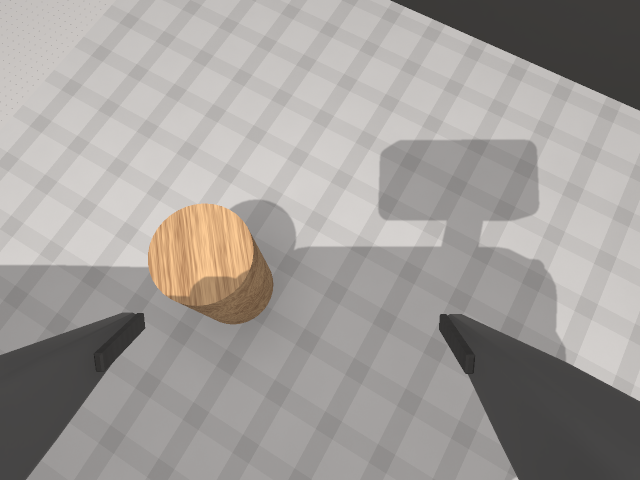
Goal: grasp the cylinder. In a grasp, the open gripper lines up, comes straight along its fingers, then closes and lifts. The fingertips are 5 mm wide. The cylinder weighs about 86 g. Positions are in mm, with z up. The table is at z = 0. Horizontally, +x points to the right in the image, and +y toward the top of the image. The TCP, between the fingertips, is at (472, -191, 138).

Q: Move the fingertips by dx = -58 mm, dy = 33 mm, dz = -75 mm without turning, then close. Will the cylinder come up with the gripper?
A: Yes
